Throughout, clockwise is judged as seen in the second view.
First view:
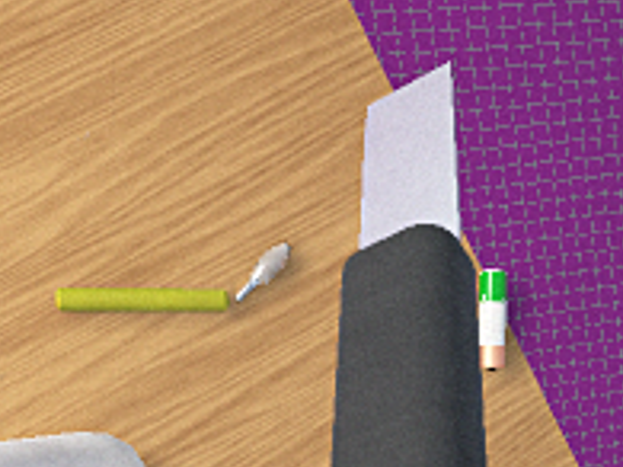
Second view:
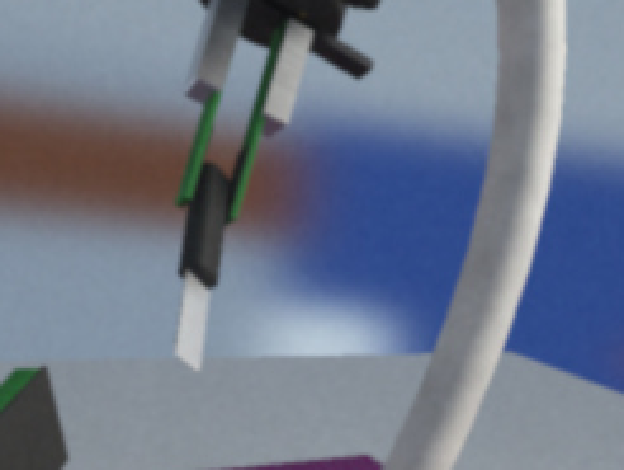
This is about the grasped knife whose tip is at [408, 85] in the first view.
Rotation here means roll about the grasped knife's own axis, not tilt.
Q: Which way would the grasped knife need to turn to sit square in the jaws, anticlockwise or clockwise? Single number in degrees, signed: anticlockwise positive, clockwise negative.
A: 30

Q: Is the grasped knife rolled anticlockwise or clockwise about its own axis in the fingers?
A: Clockwise

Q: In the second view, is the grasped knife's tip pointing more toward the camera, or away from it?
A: Toward

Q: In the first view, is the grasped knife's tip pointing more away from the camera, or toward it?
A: Away
